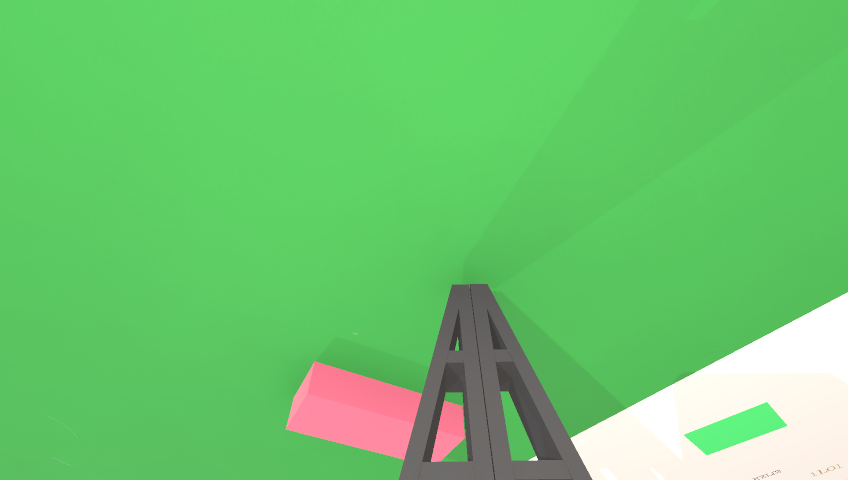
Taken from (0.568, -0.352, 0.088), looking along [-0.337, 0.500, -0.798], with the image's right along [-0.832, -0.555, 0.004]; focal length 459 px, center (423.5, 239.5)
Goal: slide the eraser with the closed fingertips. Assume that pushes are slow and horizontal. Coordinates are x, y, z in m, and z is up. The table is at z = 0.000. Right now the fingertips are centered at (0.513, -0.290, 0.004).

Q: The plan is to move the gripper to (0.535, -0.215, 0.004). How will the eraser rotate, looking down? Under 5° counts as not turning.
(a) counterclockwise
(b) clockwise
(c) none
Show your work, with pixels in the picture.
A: The push goes from (469, 297) to (271, 411).
In the picture, it goes mostly left.
The center of mass is at (377, 417). Projected to the push's height, it's at (378, 412).
The push's line passes above the center of mass.
Pushing left, above the center of mass, turns it counterclockwise.
Answer: a

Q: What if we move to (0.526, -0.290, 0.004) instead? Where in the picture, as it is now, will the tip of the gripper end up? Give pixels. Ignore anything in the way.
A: (426, 276)
